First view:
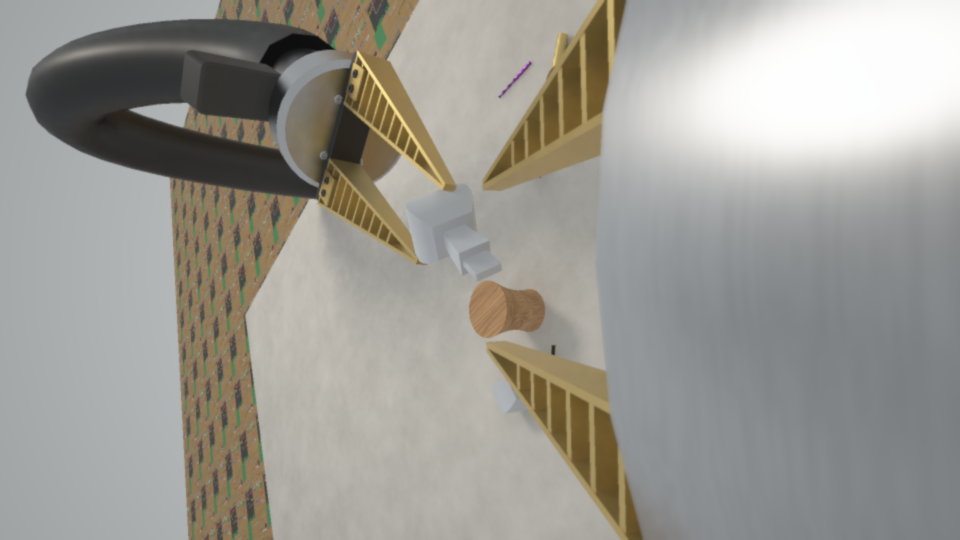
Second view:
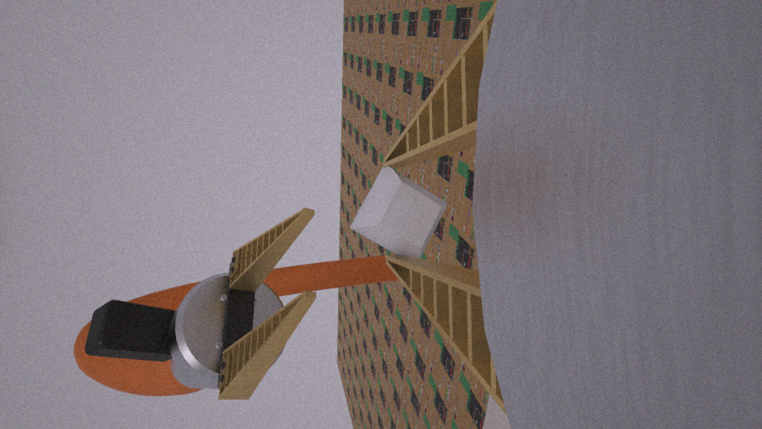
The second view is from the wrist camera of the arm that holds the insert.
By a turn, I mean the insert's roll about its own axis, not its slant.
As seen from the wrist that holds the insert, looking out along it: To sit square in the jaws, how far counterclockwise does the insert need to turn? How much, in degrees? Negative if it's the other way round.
31
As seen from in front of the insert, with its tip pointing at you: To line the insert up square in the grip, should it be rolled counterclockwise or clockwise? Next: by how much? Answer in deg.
31° clockwise
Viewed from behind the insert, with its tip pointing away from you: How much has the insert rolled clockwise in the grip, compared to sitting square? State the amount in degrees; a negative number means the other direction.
31
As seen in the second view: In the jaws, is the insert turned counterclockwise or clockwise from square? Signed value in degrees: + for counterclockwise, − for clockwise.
-31
